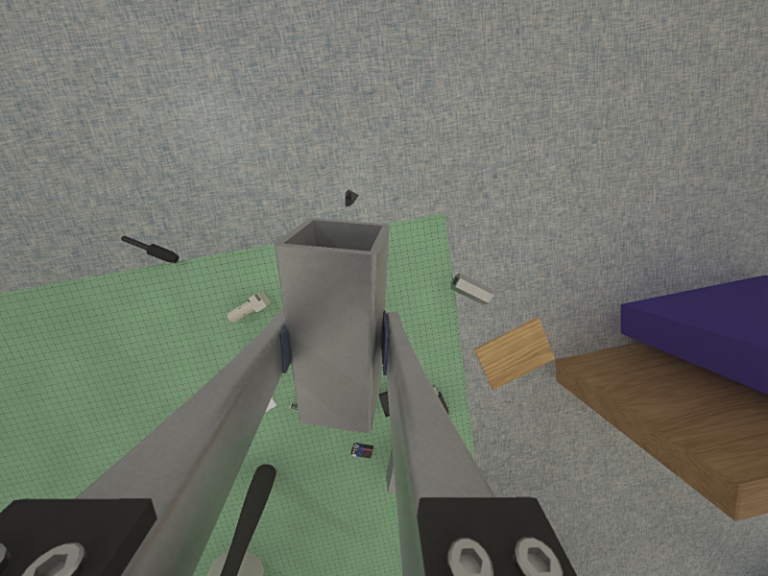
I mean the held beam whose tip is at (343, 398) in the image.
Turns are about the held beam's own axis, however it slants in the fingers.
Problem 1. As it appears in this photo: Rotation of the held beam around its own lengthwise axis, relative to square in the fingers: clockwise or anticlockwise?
Clockwise
